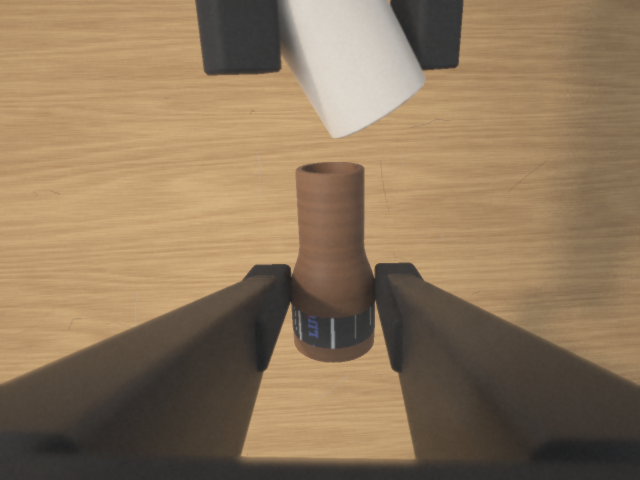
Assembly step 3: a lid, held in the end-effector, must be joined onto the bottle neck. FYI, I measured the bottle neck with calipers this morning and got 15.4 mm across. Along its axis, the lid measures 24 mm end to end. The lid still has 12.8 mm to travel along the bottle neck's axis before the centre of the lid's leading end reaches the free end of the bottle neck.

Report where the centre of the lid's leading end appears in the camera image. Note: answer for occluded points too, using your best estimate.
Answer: [377, 108]

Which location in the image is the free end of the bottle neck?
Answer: [329, 167]

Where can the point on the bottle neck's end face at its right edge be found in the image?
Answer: [364, 166]

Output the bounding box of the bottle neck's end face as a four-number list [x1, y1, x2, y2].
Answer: [295, 161, 364, 174]

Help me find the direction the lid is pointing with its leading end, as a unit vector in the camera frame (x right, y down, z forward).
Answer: [0.54, 0.76, 0.36]

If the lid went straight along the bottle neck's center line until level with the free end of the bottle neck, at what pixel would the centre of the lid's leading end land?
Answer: [376, 180]

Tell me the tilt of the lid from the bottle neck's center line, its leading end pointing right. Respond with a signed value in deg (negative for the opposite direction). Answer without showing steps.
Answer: +30

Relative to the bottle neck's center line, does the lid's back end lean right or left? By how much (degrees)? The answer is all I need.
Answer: left, 30°

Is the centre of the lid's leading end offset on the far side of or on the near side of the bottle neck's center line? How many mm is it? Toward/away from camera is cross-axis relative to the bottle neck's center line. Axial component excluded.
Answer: near side, 13.7 mm

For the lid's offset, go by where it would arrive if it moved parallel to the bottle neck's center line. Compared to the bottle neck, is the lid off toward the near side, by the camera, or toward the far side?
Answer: Toward the near side, 13.7 mm.

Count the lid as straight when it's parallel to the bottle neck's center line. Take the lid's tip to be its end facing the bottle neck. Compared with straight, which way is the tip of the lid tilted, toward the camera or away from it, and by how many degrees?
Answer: Away from the camera, 7°

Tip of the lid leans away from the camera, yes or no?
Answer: Yes

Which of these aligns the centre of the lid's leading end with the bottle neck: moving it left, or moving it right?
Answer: left

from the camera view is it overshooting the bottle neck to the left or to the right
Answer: to the right
